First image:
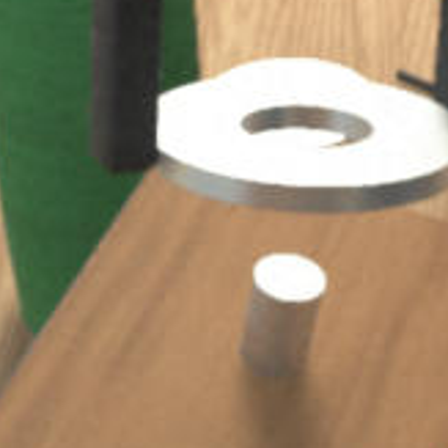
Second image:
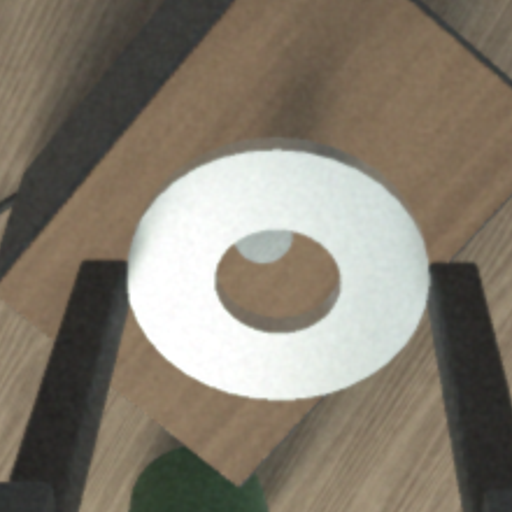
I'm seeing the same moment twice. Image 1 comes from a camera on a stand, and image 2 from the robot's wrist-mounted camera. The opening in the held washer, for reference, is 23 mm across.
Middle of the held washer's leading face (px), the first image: [305, 153]
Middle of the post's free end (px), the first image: [290, 277]
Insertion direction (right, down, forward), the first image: [-0.20, 0.82, 0.53]
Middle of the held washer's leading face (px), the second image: [278, 267]
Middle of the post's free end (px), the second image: [262, 234]
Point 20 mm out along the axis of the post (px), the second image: [259, 265]
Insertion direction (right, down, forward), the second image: [0.04, -0.19, 0.98]
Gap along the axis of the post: 30 mm
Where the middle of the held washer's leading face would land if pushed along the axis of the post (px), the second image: [280, 221]
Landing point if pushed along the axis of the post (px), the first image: [276, 291]
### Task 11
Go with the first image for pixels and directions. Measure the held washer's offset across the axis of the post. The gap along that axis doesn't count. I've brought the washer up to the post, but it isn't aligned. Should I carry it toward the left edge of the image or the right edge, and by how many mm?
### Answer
The right edge, 2 mm
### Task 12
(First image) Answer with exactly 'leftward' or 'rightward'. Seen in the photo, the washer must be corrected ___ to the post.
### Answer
rightward
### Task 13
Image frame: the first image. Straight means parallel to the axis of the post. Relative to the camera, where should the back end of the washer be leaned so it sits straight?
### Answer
Toward the camera
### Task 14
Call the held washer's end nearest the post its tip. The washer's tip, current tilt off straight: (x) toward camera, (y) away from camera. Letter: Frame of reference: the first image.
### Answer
x
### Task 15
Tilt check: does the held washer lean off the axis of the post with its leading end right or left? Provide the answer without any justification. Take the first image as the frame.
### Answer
Right
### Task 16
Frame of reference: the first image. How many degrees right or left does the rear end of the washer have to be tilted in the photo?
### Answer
8° right.
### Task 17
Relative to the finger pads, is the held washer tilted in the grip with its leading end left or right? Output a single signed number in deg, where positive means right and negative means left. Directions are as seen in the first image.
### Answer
0
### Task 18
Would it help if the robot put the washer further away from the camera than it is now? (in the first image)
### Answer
Yes
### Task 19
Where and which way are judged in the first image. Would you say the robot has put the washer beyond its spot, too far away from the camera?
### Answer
No
